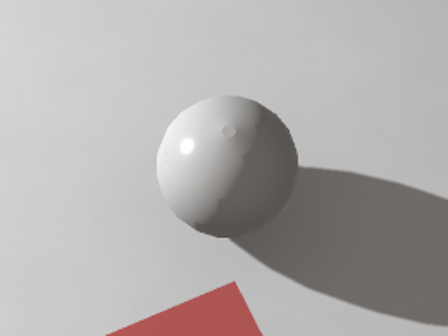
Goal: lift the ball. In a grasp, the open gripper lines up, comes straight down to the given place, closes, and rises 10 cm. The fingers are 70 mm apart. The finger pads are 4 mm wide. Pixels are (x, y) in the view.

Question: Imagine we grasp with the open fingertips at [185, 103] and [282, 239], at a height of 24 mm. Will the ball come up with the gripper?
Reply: Yes
